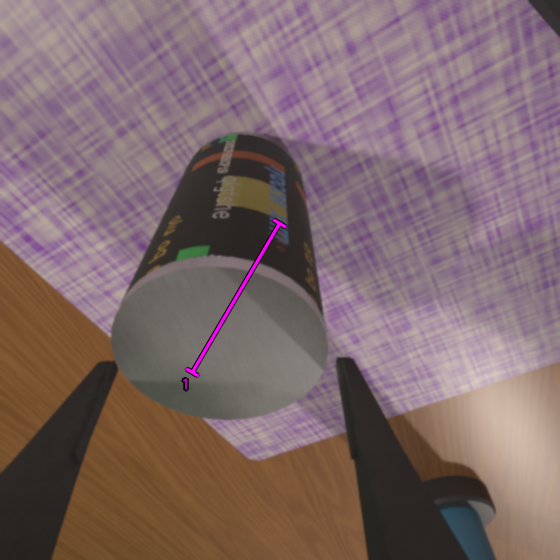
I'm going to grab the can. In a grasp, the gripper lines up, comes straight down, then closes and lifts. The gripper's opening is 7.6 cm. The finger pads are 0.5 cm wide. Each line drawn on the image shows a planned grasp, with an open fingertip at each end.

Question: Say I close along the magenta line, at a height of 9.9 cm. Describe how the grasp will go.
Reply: It's held firmly, and lifts cleanly.
